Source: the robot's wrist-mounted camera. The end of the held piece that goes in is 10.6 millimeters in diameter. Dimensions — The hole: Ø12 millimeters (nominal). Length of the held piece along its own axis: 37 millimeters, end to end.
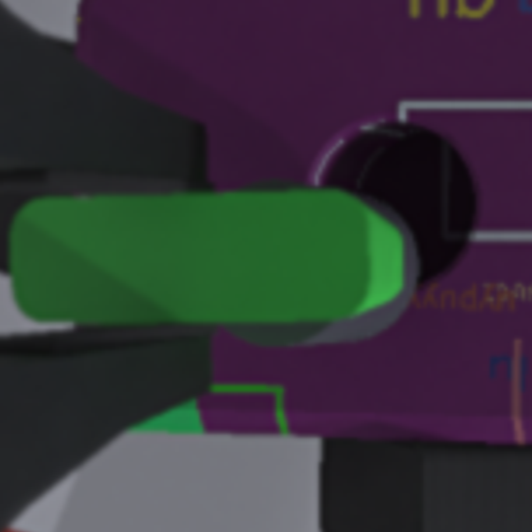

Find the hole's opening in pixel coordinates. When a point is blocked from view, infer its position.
x=391, y=204
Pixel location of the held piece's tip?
x=346, y=266
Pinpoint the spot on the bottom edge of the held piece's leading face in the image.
x=346, y=337
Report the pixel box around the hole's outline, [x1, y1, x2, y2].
[310, 120, 473, 288]
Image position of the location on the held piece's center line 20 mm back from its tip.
x=270, y=262
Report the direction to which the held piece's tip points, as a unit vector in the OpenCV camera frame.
[0.24, 0.02, 0.97]
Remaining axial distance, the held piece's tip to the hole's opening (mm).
Unclear from nearly end-on: roughly 0 to 18 mm. A side view would help.
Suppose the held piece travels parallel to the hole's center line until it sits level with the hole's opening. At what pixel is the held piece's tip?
x=354, y=266
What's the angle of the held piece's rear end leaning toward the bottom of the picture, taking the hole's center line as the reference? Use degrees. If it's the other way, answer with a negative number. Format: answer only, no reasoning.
-1
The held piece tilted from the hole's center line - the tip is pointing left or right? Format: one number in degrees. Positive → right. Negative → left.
0
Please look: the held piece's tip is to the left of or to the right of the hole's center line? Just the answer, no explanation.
left
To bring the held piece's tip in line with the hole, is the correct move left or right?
right
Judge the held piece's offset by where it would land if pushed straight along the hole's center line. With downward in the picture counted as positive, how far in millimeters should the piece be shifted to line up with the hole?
-4 mm
